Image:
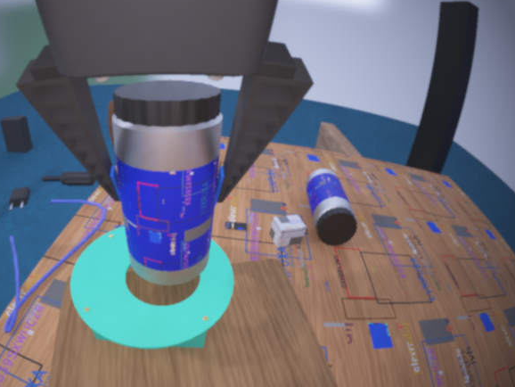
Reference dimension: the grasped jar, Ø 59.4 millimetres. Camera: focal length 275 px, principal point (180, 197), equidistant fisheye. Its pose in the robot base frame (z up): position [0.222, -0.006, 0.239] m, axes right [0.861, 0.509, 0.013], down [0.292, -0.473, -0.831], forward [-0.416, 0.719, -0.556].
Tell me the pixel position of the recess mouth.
(162, 274)

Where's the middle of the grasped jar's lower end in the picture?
(169, 255)

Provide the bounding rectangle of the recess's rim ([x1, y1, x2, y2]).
[125, 248, 200, 305]

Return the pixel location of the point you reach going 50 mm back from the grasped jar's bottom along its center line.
(168, 200)

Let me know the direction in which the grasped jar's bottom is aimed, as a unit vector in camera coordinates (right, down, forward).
[-0.01, 0.83, 0.56]

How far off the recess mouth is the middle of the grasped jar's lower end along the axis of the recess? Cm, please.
4.29 cm

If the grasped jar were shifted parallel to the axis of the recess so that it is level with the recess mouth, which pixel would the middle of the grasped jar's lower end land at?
(169, 290)

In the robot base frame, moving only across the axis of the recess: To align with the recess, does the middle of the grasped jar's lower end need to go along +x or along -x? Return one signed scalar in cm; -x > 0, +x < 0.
1.49

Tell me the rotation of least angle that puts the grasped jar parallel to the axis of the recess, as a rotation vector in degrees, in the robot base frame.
[0, 0, 0]

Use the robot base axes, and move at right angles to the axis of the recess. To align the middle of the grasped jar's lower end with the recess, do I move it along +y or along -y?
+y

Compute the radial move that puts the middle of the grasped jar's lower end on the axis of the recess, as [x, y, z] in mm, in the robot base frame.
[-14.9, 11.1, 0.0]

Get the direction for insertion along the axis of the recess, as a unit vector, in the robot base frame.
[0.00, 0.00, -1.00]

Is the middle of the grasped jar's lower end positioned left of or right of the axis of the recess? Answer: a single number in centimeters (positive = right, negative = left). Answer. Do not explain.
0.60

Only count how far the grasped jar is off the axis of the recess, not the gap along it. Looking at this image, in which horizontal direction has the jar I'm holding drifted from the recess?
To the right.

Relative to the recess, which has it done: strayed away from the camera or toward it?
toward
